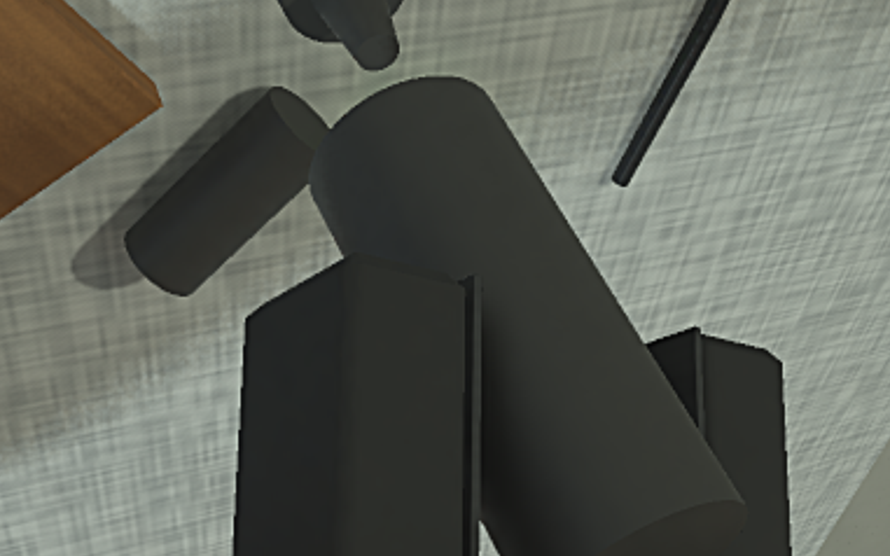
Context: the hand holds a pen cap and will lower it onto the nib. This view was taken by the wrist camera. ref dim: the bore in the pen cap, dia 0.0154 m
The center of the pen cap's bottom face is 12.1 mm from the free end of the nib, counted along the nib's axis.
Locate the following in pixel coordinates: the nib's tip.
(378, 53)

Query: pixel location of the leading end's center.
(402, 150)

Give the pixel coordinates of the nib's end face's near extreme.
(370, 37)

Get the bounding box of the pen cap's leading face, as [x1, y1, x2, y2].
[307, 73, 493, 220]

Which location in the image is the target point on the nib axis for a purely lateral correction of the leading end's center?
(420, 137)

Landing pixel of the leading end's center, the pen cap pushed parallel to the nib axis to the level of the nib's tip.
(361, 66)

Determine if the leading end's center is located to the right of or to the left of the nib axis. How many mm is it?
left, 2 mm

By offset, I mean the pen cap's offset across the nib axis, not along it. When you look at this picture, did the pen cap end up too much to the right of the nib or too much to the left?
left

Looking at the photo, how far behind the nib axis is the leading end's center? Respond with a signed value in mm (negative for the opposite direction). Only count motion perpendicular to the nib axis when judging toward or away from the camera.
1

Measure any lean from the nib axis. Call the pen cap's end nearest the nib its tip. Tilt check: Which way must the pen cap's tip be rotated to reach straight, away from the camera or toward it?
The tip must be rotated 6° away from the camera.

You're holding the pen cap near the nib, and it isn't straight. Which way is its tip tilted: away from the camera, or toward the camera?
toward

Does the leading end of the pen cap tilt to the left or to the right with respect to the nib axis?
left

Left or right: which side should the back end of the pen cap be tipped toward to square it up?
Left
